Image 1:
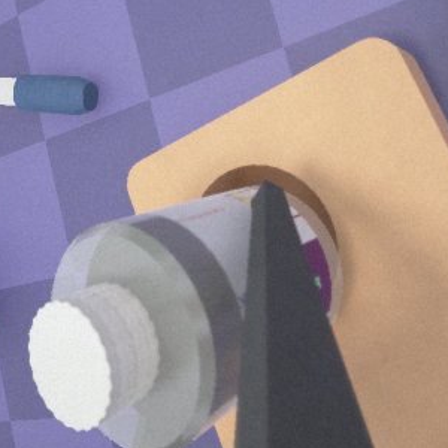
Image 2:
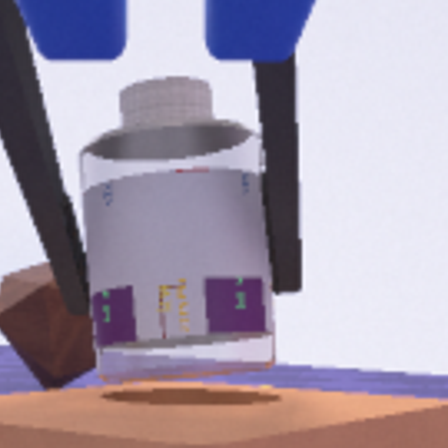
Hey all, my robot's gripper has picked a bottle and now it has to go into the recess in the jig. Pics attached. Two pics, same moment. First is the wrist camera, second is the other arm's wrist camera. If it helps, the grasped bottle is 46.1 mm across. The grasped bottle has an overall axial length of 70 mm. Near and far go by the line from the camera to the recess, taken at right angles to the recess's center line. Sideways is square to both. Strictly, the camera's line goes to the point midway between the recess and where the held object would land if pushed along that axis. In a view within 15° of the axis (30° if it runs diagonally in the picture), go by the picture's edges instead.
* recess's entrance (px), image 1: (259, 245)
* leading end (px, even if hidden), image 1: (269, 266)
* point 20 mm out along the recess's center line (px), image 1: (227, 260)
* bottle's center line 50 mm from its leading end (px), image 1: (144, 327)
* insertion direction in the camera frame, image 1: [0.48, 0.00, 0.88]
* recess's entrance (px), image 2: (191, 396)
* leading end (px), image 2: (187, 376)
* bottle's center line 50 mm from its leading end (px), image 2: (171, 174)
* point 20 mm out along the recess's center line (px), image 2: (192, 318)
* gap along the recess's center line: 5.8 mm
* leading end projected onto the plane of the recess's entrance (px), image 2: (187, 398)
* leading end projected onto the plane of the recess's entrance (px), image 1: (277, 261)
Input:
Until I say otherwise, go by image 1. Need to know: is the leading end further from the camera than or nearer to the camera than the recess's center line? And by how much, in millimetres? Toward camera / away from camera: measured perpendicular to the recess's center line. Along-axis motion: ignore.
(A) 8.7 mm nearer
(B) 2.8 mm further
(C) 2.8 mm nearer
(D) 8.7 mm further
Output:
C
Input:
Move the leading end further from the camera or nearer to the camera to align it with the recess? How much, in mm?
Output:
further, 2.8 mm
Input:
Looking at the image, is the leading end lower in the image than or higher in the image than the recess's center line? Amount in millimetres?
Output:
lower, 6.5 mm
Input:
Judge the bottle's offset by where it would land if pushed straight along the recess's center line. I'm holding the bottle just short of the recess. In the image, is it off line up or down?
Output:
down
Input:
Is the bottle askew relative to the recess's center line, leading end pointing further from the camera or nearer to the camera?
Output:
nearer
